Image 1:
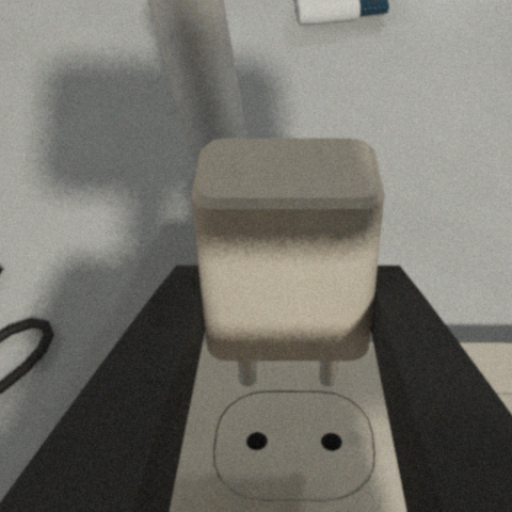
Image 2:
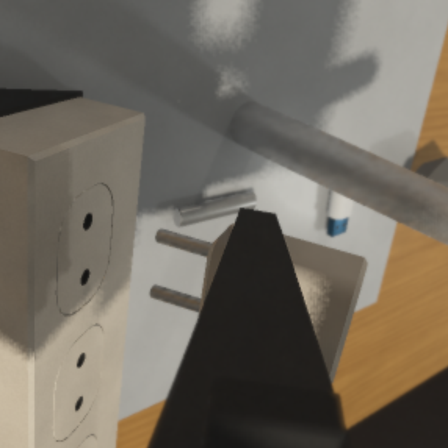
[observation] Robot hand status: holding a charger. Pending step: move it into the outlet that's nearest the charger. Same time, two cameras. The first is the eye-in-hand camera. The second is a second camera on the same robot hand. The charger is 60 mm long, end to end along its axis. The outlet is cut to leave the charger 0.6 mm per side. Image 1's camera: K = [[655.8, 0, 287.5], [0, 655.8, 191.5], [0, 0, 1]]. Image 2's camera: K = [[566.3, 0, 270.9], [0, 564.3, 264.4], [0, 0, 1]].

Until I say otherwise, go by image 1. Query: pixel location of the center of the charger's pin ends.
[287, 380]
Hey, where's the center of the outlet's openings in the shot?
[294, 441]
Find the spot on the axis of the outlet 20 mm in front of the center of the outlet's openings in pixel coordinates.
[294, 387]
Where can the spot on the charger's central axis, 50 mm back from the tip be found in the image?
[287, 210]
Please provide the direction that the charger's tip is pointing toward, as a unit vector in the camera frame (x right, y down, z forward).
[0.00, 0.82, 0.57]
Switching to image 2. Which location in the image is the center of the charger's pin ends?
[154, 263]
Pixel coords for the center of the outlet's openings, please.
[86, 250]
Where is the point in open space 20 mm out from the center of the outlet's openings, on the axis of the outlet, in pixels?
[147, 267]
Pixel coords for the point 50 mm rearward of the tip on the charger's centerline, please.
[315, 312]
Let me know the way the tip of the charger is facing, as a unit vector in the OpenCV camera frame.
[-0.95, -0.28, 0.16]
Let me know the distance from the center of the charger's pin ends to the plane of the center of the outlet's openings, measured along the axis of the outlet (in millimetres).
22 mm
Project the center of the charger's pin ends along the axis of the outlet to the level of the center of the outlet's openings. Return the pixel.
[87, 244]
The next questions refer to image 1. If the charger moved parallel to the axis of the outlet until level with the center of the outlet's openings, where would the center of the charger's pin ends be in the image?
[287, 439]
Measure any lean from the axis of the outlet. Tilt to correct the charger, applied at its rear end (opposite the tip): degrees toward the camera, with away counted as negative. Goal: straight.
-2°
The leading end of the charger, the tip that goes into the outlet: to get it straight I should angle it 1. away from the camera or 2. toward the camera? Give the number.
2
